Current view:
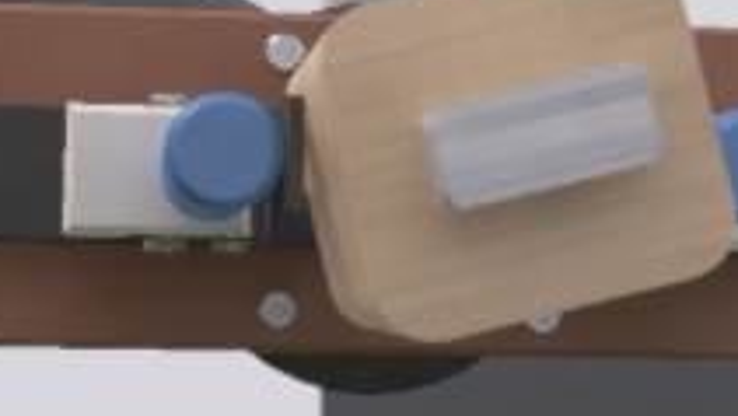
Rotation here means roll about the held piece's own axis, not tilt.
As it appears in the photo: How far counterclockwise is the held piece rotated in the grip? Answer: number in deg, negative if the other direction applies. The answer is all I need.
15
